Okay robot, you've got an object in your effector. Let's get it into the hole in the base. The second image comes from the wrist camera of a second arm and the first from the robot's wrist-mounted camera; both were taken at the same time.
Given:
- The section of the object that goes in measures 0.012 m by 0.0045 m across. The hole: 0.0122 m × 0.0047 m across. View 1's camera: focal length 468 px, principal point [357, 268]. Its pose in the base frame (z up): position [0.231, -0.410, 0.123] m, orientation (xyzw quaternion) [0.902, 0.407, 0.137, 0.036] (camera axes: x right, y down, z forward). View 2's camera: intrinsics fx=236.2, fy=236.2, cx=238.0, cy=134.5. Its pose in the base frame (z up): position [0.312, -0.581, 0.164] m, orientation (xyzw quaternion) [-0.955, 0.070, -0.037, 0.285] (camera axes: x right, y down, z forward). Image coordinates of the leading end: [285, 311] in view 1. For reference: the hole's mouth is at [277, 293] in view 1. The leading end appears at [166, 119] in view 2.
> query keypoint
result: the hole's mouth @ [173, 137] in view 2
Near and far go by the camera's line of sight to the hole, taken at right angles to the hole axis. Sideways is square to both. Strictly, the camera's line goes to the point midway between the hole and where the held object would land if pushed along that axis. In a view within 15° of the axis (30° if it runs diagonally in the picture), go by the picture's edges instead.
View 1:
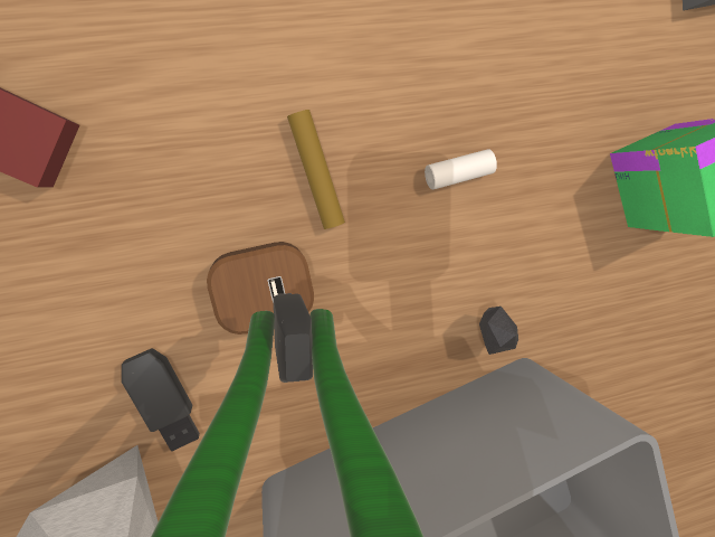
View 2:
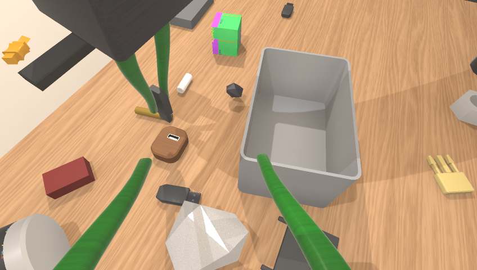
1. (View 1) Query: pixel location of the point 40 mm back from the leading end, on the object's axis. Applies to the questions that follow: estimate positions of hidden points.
[296, 354]
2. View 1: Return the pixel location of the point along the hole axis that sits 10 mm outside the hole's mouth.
[279, 299]
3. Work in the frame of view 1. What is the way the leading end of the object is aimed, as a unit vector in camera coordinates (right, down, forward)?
[-0.22, -0.18, 0.96]
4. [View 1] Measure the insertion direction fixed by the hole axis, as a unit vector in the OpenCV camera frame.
[-0.22, -0.18, 0.96]
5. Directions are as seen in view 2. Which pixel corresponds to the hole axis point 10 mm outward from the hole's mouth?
[171, 132]
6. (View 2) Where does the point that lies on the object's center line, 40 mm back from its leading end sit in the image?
[156, 90]
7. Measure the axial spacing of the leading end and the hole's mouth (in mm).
31.7 mm
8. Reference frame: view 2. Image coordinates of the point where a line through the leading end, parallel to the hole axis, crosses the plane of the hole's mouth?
[172, 136]
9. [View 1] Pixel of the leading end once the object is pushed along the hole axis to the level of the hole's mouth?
[279, 289]
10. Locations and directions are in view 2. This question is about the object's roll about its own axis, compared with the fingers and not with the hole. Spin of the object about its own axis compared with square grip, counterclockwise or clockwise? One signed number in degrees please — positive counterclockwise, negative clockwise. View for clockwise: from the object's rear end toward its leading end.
0
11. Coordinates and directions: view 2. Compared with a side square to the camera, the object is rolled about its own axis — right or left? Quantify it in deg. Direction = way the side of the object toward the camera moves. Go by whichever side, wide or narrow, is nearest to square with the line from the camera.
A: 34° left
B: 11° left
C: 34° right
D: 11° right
C
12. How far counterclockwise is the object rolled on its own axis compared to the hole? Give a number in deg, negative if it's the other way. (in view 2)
-11
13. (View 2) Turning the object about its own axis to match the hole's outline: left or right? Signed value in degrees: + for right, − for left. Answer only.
+11
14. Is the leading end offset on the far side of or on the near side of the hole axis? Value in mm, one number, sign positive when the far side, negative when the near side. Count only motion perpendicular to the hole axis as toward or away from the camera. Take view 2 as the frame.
+1.5
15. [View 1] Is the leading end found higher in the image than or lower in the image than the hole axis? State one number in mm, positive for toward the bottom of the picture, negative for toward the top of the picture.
-1.3
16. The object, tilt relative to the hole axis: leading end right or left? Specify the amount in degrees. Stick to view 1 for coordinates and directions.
0°
